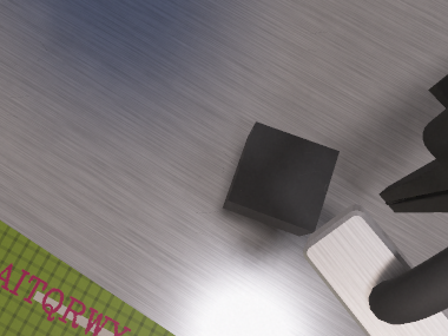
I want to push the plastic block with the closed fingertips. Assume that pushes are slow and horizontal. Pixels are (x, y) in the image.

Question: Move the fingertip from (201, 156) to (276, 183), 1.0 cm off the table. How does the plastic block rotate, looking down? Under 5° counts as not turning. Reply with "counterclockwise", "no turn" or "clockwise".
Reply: no turn
